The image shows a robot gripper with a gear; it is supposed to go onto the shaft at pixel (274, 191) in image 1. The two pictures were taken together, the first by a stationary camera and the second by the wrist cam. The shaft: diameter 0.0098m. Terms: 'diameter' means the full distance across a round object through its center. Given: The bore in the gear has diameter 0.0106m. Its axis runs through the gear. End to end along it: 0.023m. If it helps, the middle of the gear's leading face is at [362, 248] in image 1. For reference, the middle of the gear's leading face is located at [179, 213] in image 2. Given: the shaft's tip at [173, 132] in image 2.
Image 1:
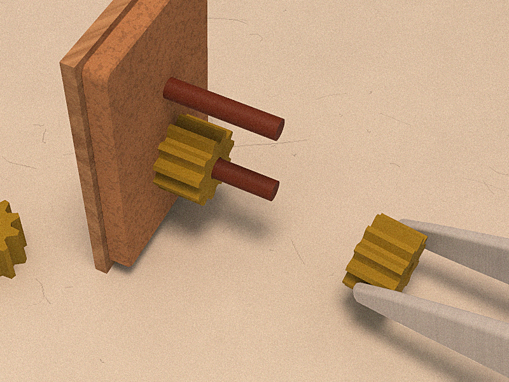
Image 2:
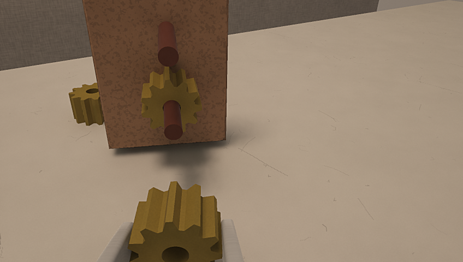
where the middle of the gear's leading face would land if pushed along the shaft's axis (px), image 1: [273, 213]
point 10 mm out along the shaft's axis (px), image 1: [295, 199]
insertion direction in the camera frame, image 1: [-0.90, -0.36, 0.24]

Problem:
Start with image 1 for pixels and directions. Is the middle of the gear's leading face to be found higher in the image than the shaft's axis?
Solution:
no

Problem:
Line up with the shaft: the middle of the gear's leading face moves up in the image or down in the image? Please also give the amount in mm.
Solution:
9 mm up
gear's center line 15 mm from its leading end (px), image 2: [176, 239]
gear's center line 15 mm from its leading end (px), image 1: [392, 264]

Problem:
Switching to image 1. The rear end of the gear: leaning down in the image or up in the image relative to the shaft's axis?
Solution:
down

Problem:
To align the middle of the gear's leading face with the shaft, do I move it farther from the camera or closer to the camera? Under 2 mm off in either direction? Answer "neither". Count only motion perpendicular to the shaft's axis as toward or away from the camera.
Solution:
closer

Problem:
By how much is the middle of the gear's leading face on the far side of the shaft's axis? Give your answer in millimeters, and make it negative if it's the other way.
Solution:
13

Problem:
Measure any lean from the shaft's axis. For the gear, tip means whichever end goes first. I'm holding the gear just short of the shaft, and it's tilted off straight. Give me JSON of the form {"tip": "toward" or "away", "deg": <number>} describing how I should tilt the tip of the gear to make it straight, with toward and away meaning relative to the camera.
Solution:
{"tip": "toward", "deg": 3}

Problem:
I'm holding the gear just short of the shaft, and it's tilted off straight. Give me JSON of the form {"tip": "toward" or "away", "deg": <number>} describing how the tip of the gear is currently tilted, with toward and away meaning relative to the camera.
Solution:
{"tip": "away", "deg": 3}
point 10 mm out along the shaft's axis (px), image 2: [174, 142]
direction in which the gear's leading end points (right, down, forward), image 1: [-0.85, -0.44, 0.29]
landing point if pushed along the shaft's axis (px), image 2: [175, 157]

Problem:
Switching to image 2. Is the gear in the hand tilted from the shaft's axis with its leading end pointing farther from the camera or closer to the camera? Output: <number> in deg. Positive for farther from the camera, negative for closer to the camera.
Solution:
-1

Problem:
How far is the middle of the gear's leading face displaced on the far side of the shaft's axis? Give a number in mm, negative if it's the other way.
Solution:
16
